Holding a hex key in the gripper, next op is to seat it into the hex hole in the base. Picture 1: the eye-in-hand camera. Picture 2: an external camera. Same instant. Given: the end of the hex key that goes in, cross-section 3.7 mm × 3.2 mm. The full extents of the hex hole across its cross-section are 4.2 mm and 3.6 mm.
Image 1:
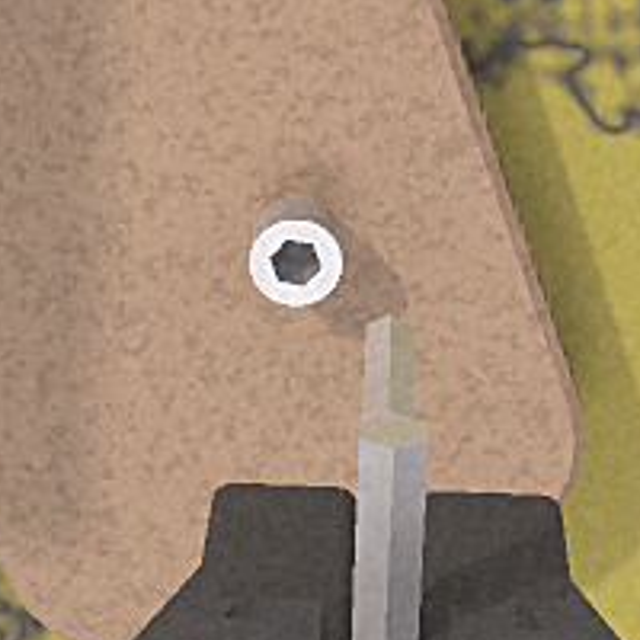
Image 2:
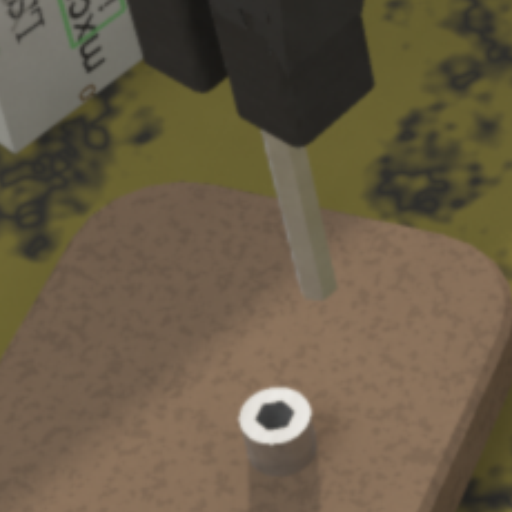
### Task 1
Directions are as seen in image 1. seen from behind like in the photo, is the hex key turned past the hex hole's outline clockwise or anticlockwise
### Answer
clockwise
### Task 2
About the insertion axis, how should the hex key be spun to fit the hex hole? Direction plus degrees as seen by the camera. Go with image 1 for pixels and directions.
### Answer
CCW 21°
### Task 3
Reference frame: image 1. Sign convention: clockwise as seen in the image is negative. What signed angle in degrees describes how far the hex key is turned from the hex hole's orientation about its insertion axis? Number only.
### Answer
-21
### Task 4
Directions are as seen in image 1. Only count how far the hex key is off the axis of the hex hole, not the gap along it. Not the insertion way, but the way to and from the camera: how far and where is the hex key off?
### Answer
3.0 mm too close to the camera
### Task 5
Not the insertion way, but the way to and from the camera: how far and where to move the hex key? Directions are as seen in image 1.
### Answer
3.0 mm farther from the camera
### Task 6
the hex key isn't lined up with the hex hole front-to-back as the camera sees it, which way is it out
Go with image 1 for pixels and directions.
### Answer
forward, toward the camera
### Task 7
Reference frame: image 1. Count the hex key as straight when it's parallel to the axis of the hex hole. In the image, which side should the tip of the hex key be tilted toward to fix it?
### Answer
Left
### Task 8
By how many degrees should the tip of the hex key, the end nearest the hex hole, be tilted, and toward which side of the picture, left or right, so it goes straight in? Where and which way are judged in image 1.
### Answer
2° to the left
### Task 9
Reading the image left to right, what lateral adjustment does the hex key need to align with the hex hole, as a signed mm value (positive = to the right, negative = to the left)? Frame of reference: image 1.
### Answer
-6.7 mm
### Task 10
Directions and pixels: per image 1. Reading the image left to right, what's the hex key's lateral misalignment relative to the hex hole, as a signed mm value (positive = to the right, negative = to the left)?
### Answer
+6.7 mm
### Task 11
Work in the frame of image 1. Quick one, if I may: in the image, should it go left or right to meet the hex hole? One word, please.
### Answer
left
